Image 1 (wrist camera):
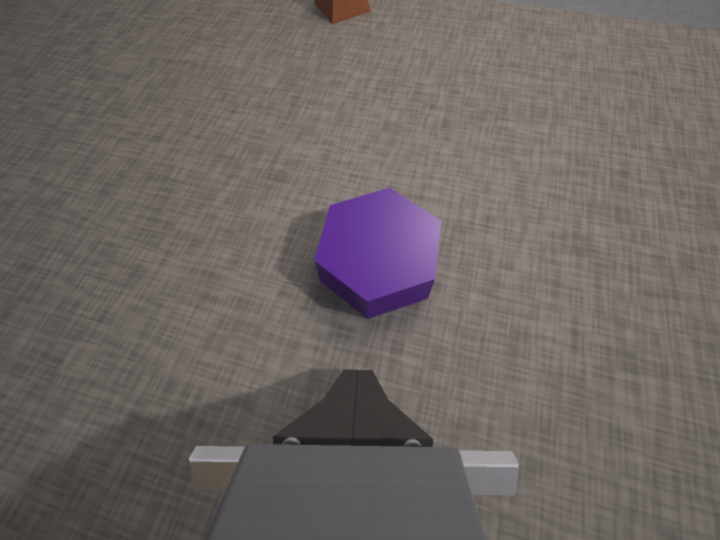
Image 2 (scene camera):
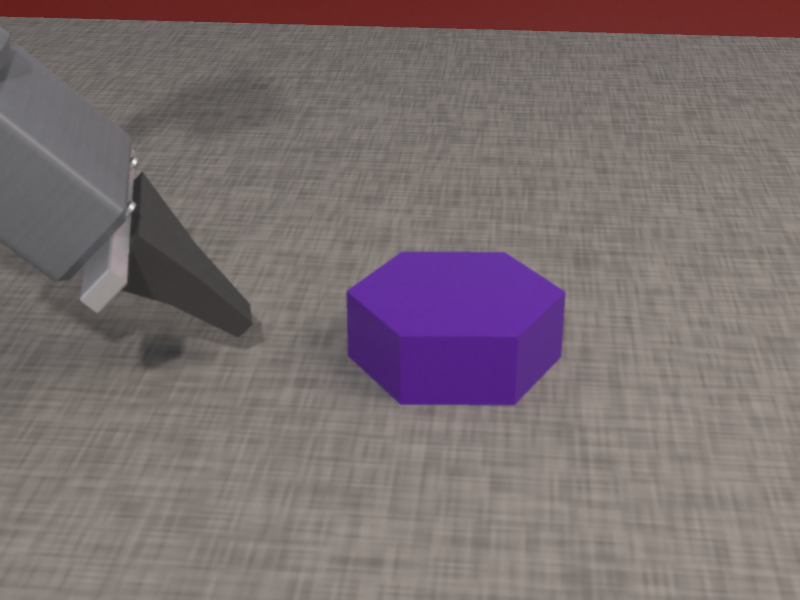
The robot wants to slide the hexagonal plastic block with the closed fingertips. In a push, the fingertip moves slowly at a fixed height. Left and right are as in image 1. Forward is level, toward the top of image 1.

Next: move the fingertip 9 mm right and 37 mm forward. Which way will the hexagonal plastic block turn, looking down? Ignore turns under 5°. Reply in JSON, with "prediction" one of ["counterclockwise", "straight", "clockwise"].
{"prediction": "straight"}

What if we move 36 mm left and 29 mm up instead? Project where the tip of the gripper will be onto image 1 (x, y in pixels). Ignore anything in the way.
[255, 358]

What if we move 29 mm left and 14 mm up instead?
[283, 368]
